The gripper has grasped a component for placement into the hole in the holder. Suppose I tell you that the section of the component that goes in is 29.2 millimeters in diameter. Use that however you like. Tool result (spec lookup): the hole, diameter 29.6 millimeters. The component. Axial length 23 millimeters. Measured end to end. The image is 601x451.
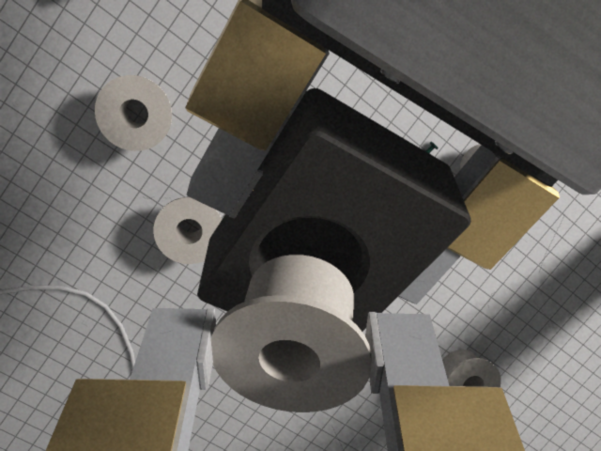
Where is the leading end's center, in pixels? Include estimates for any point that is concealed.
(300, 296)
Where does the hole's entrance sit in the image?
(309, 264)
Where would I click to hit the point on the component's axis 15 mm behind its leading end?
(293, 336)
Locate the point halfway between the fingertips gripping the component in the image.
(291, 324)
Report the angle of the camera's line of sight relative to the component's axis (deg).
43°
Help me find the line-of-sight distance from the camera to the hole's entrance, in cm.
15.2 cm
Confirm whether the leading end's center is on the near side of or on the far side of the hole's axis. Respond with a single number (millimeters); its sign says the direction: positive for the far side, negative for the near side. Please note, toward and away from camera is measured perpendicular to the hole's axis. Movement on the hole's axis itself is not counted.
6.5
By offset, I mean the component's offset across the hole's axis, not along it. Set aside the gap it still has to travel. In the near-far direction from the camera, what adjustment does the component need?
Move it nearer the camera.
